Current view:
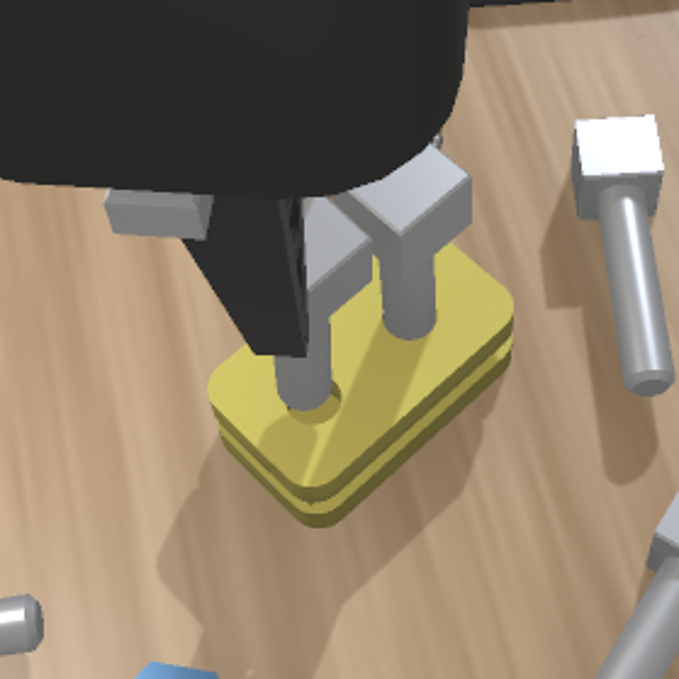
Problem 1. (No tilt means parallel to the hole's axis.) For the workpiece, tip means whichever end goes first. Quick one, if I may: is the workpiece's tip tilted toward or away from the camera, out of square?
Away
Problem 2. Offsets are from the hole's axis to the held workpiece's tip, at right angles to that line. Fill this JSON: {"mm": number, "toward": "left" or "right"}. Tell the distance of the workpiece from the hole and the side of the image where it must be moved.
{"mm": 1, "toward": "right"}
